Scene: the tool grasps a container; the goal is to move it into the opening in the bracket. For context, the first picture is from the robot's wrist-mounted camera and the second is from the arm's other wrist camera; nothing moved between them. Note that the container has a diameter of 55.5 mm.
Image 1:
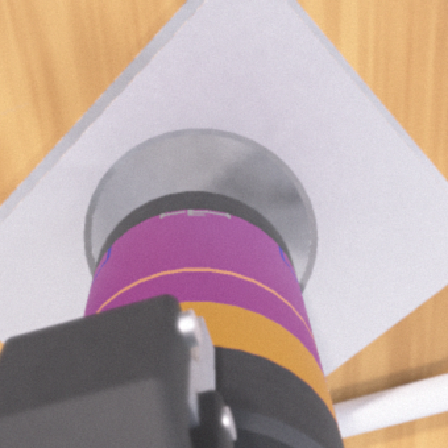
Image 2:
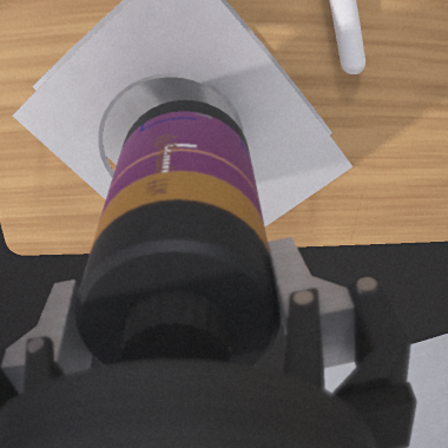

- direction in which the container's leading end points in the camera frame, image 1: [-0.02, -0.54, 0.84]
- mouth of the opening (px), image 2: [170, 142]
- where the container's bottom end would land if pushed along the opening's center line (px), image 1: [196, 267]
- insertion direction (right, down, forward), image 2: [0.00, -0.58, 0.81]
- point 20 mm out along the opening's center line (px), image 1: [198, 277]
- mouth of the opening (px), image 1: [200, 246]
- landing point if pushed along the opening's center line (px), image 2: [185, 146]
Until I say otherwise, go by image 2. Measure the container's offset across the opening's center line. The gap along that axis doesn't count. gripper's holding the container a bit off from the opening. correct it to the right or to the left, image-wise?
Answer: to the left
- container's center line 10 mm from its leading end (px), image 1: [195, 302]
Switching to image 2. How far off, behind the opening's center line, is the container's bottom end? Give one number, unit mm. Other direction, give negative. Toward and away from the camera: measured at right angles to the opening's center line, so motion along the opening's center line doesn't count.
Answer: 2
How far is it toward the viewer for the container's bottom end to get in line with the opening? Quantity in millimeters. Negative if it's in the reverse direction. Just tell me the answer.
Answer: 2
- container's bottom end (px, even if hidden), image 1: [194, 287]
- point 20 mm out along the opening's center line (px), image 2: [170, 163]
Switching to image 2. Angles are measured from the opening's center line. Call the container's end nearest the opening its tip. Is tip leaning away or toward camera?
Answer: away
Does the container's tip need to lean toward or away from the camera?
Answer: It needs to lean toward the camera.
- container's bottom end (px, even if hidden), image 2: [185, 158]
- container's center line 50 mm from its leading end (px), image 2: [182, 218]
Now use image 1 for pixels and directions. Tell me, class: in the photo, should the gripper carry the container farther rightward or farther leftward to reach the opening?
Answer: It should carry it farther rightward.
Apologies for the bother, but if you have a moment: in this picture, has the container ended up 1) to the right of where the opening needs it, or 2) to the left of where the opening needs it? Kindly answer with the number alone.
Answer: 2
